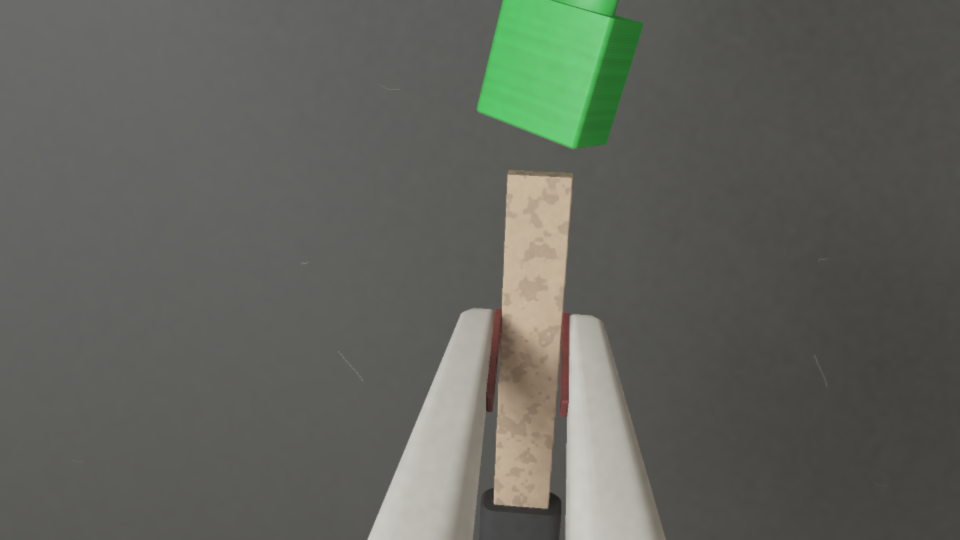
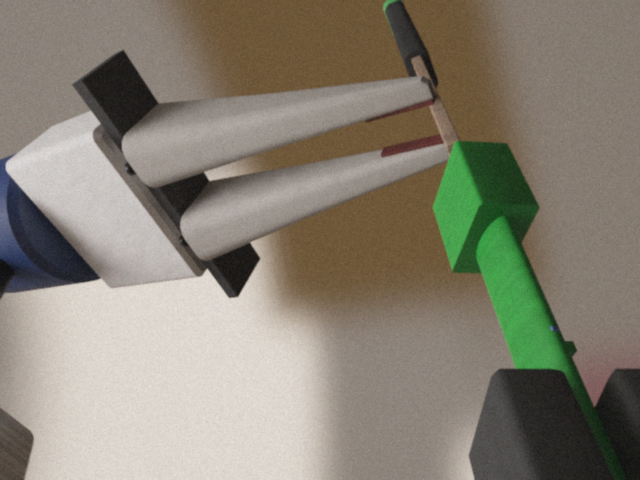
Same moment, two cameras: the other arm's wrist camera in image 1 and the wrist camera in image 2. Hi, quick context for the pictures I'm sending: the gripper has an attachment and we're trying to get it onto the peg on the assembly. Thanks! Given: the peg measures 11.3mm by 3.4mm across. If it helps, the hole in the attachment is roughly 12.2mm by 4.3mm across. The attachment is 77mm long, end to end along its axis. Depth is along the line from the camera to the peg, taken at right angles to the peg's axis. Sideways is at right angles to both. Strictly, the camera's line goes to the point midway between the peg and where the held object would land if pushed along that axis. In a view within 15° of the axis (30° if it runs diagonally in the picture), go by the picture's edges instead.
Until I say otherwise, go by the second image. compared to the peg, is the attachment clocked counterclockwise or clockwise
clockwise
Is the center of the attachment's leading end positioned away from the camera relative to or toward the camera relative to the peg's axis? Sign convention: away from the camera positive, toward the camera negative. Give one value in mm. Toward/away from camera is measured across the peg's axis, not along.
-0.3
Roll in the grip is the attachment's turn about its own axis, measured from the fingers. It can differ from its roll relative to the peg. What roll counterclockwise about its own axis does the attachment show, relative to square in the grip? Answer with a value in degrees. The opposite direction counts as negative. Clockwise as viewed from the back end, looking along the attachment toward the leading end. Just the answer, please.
-5.4
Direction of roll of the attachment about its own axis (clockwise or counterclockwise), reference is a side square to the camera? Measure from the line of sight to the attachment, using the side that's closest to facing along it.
clockwise
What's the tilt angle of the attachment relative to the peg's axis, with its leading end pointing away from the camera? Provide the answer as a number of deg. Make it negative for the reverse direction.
-12.0
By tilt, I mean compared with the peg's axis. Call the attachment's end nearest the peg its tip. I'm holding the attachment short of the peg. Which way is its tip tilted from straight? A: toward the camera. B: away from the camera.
A
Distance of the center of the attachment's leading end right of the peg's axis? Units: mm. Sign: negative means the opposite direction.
0.4
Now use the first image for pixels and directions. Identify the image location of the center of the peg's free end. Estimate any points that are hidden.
(540, 173)
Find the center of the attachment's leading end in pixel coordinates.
(541, 128)
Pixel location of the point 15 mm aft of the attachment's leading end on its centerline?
(565, 39)
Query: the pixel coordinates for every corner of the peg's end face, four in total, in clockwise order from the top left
(508, 170), (572, 173), (573, 177), (507, 174)
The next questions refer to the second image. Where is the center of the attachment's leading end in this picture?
(468, 177)
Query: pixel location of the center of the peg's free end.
(460, 163)
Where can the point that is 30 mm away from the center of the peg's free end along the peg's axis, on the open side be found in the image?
(490, 232)
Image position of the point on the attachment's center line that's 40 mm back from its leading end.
(524, 318)
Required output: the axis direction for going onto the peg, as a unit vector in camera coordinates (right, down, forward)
[0.01, -0.57, 0.82]
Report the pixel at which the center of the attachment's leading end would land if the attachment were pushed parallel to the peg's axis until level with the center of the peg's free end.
(461, 161)
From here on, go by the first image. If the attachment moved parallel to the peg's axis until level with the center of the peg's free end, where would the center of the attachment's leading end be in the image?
(538, 173)
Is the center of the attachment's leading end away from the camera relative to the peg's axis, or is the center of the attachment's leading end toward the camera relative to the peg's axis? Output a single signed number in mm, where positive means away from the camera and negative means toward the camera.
0.3
